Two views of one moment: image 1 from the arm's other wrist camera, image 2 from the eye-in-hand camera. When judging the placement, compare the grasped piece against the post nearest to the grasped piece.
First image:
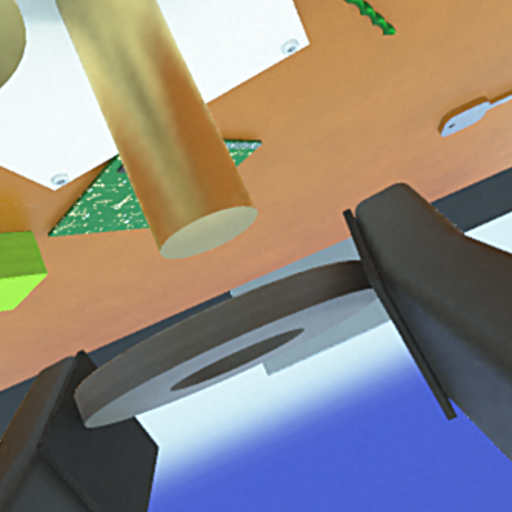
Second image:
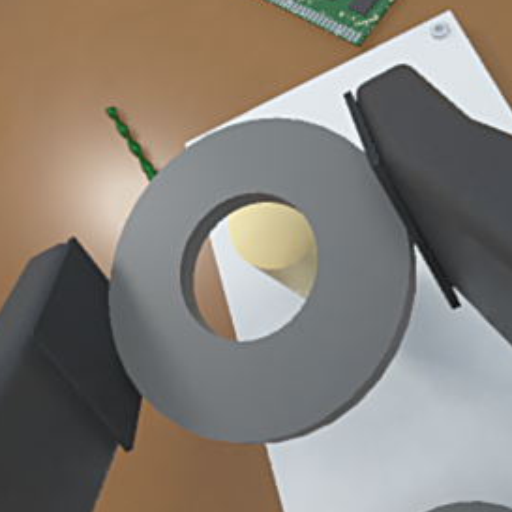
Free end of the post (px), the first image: x=209, y=233
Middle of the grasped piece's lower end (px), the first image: x=225, y=332
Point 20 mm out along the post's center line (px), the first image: x=252, y=329
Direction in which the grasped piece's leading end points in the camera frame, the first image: [-0.41, -0.87, 0.27]
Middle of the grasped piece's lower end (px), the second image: x=257, y=271
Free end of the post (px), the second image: x=274, y=218
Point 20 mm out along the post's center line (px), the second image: x=231, y=182
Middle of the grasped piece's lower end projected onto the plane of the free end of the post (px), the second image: x=303, y=300
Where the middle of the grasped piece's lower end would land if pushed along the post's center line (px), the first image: x=174, y=215
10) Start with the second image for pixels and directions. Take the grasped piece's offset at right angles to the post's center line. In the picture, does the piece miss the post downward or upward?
It misses downward in the picture.
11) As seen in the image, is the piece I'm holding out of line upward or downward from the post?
downward
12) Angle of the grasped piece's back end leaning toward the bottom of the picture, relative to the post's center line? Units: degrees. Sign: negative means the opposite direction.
-1
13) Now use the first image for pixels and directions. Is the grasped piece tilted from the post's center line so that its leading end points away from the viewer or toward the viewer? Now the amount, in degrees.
Toward, 1°
